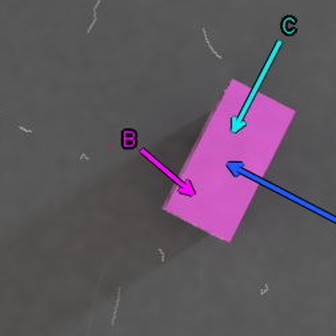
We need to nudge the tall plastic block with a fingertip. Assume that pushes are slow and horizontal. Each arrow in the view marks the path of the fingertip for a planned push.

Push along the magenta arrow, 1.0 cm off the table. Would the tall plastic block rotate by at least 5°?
Yes
